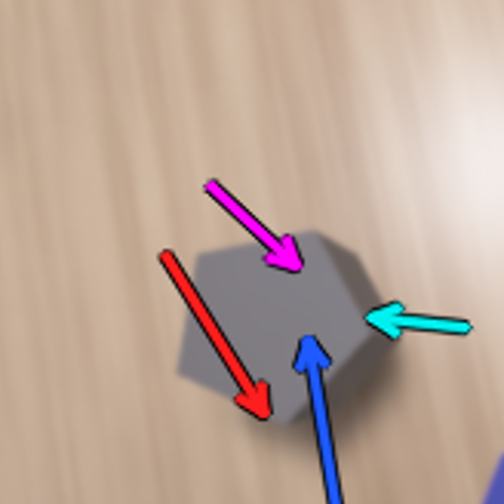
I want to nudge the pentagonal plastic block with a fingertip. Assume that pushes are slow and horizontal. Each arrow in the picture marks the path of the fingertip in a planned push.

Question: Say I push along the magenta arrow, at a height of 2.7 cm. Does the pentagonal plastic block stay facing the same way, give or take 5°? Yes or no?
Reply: No
